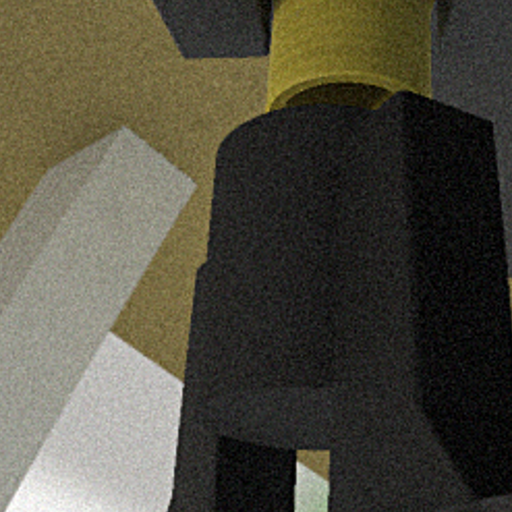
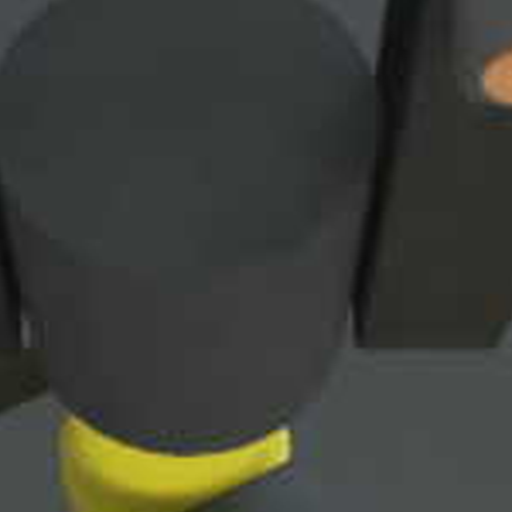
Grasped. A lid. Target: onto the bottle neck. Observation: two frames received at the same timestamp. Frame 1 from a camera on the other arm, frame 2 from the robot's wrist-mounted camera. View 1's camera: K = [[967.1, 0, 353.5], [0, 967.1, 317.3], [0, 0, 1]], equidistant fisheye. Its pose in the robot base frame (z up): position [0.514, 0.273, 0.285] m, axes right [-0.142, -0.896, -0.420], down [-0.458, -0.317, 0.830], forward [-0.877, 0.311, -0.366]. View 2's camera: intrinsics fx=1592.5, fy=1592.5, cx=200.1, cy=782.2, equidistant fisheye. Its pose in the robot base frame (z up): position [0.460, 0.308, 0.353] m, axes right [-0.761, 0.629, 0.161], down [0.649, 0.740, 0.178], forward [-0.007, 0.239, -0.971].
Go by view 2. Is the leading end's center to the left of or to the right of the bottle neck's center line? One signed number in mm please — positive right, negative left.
+1.4
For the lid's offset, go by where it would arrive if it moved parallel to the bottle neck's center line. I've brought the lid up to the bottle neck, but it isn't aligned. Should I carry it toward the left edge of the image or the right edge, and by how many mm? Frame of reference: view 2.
The left edge, 1.4 mm
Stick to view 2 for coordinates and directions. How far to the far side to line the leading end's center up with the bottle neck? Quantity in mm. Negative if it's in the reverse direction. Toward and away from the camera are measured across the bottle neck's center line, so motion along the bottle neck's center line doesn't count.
+1.0
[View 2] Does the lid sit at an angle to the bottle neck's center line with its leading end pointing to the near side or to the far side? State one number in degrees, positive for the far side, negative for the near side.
0
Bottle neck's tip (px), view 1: (348, 120)
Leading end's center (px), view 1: (331, 165)
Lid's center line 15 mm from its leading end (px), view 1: (325, 308)
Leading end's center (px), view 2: (187, 315)
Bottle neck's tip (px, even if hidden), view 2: (169, 334)
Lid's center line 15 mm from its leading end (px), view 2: (185, 205)
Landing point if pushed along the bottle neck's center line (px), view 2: (188, 345)
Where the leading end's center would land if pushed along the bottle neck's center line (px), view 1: (333, 124)
